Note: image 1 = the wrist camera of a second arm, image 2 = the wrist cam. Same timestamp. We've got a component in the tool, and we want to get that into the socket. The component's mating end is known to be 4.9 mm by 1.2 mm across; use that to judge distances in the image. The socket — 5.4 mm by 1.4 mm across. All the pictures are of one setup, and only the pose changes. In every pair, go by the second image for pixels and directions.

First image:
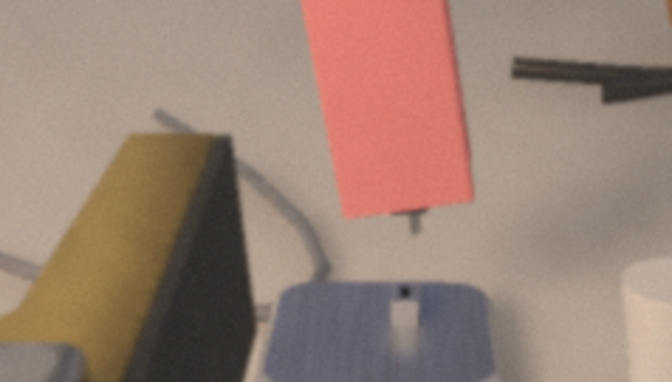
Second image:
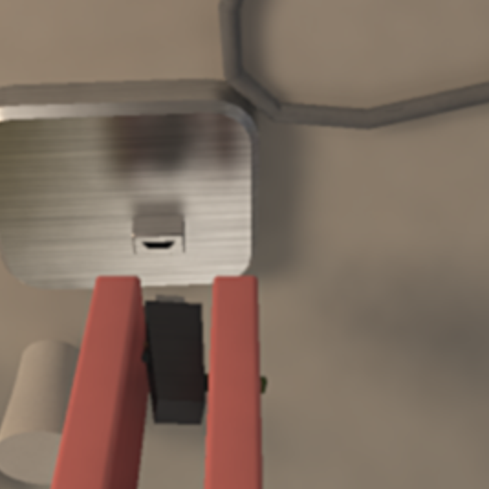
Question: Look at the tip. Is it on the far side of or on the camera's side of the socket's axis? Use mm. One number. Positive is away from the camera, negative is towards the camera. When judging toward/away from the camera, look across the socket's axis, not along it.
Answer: 2.0

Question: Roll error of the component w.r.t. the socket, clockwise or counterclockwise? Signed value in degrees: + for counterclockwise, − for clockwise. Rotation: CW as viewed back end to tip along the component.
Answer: -11

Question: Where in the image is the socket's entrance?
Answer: (158, 245)

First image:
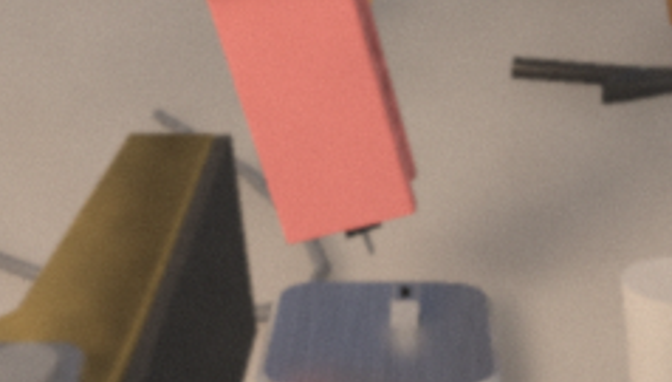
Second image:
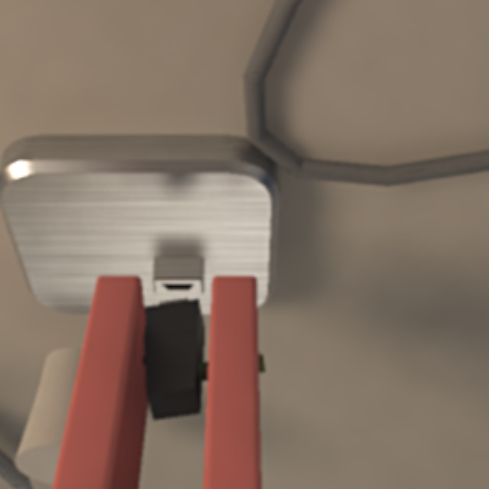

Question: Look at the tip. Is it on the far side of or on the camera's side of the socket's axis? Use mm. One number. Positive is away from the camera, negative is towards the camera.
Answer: -6.0

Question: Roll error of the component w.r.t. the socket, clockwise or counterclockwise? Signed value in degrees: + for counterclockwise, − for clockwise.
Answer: 7

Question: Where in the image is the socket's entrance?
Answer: (178, 287)

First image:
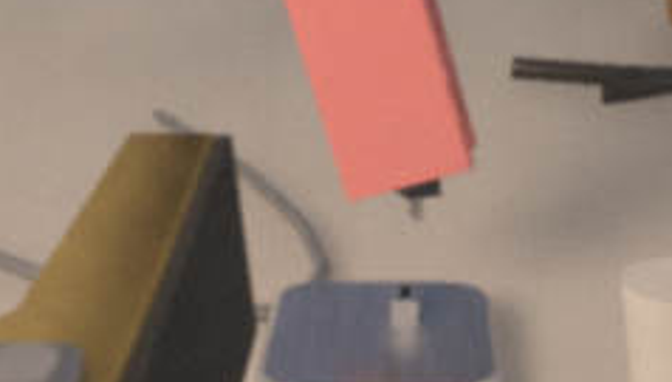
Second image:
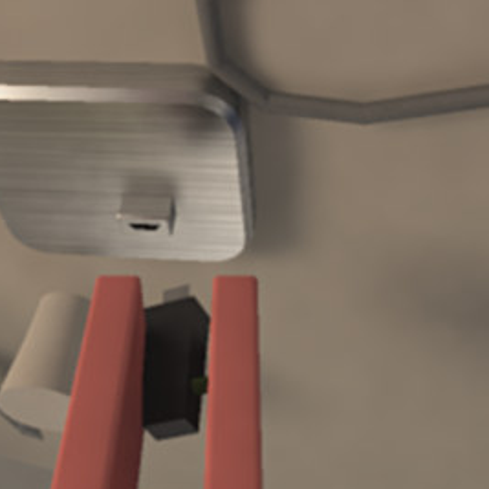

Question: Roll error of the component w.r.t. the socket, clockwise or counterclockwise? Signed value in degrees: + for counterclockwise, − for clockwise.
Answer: 18

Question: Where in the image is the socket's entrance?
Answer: (144, 227)

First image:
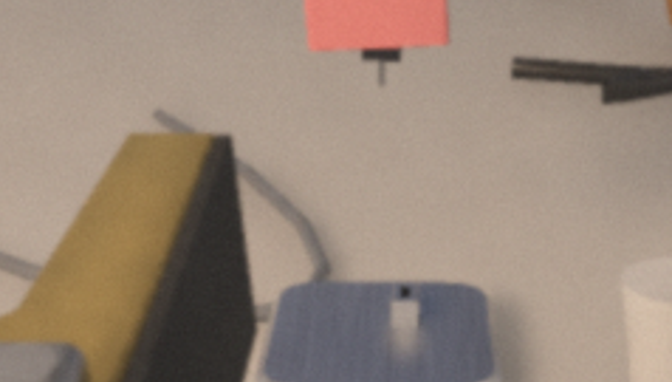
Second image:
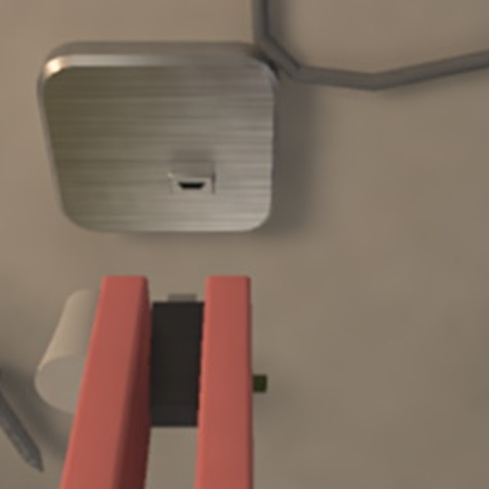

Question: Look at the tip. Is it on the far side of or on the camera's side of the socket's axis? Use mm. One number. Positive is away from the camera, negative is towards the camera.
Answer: -4.1

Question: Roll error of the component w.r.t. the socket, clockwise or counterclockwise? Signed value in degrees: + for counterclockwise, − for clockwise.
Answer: 0

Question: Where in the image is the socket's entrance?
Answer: (191, 185)
